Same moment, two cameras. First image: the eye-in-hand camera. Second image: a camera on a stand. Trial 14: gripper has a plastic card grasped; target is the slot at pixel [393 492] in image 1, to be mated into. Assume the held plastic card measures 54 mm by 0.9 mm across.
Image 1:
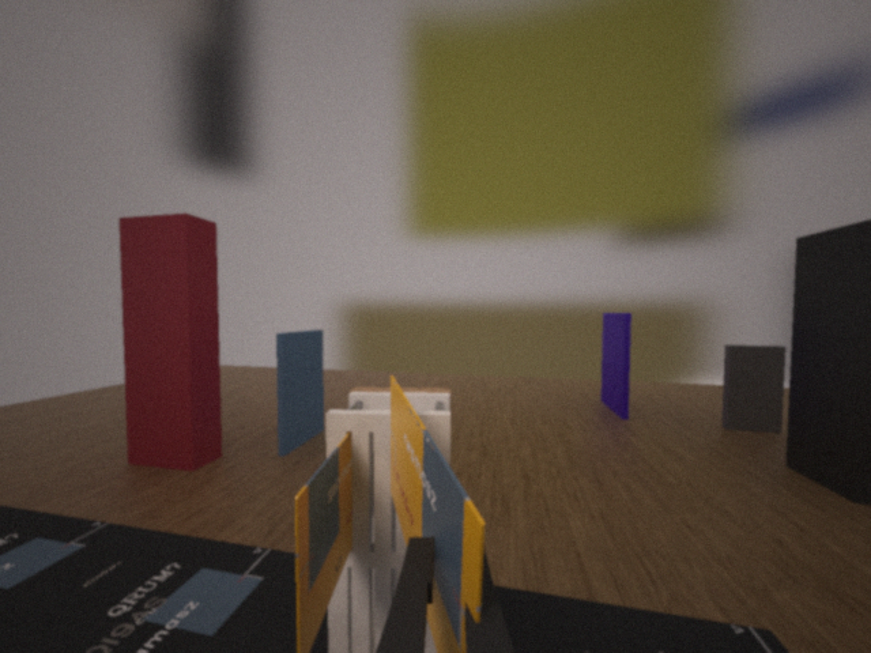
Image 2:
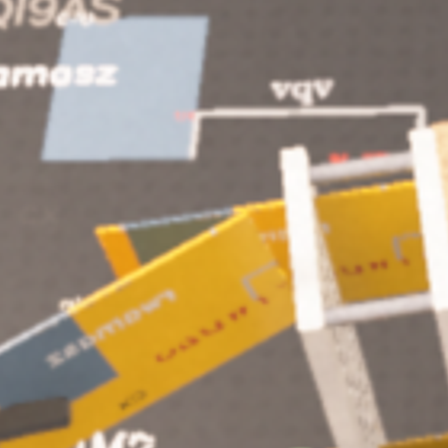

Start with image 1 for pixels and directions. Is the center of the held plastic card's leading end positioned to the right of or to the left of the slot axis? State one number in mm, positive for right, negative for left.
-9.3
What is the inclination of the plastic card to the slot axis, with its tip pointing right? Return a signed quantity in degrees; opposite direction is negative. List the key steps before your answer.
Tip at (391, 435)
50 mm back along its center line: (423, 516)
If it were straight, that would be at (361, 502)
The difference has a component of 63.9 px right
At about 3.51 px/mm, that's 63.9 / 3.51 = 18.2 mm
Its tail end leans asin(18.2 / 50) = 21° that way, so its tip points left
Answer: -21
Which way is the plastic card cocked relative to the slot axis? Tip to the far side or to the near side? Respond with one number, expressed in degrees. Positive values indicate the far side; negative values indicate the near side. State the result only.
0
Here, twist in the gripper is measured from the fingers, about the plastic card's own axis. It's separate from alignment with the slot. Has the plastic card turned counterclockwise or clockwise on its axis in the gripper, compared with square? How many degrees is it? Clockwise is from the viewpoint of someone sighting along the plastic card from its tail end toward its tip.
Clockwise, 1°
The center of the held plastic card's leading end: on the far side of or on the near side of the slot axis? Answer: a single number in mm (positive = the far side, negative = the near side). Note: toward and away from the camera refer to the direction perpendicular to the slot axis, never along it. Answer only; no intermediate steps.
-26.4
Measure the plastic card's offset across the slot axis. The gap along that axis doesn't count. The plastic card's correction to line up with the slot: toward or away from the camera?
Away
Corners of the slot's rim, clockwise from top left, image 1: (390, 432), (396, 432), (396, 552), (391, 552)
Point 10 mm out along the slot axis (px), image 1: (389, 505)
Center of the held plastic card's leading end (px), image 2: (278, 265)
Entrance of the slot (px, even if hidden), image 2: (313, 316)
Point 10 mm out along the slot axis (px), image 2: (276, 322)
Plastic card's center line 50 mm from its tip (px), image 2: (107, 361)
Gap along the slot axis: 4.7 mm
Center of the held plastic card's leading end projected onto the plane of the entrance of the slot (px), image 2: (296, 262)
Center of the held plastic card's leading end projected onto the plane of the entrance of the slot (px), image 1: (393, 431)
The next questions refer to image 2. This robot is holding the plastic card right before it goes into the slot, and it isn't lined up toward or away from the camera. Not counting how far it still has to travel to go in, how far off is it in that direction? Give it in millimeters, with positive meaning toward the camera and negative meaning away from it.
+23.6 mm
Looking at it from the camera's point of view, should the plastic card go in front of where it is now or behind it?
behind
